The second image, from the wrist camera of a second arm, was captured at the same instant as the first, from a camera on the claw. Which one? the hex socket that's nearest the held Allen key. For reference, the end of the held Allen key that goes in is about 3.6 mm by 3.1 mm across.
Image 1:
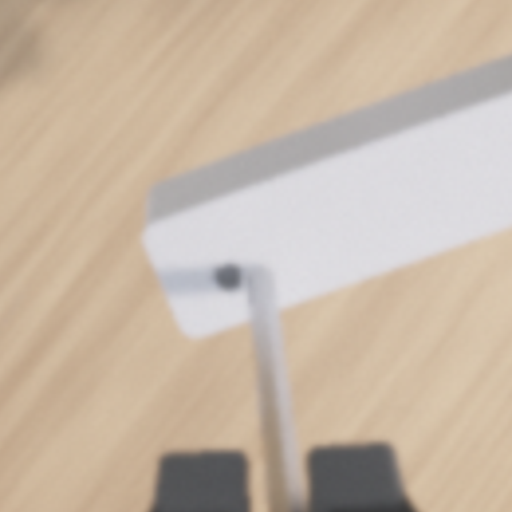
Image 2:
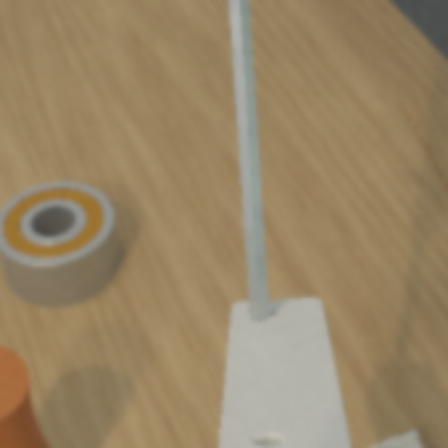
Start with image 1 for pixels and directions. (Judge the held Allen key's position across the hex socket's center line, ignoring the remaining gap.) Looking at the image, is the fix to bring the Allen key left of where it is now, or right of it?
The fix is to bring it left.

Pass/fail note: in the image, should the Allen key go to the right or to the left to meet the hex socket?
To the left
